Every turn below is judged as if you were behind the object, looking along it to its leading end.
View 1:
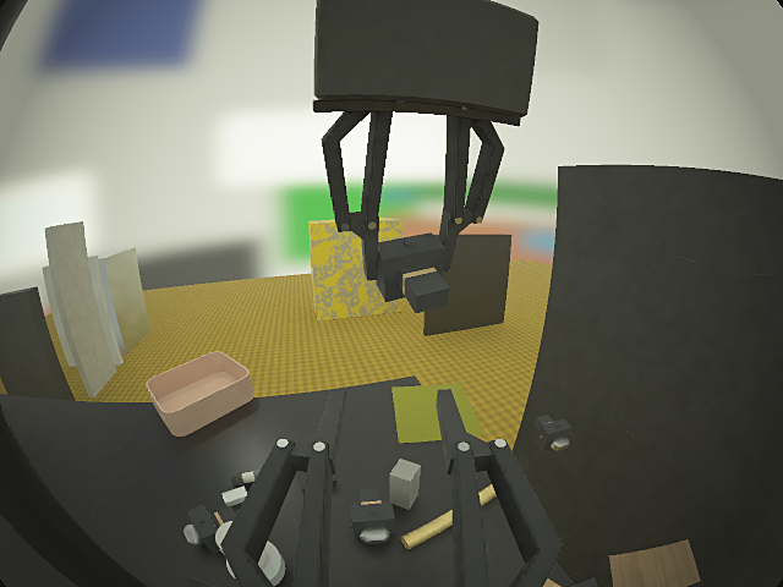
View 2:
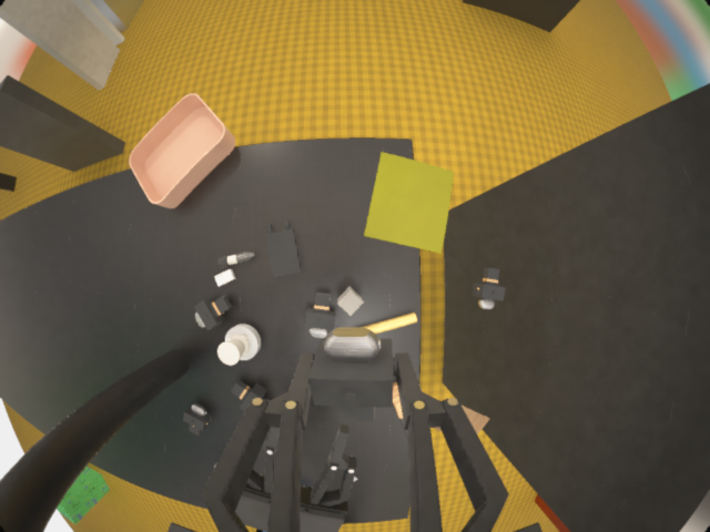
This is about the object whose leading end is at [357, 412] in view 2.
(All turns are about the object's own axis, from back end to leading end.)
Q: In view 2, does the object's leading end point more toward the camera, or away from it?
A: away
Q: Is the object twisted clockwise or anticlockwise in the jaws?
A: clockwise
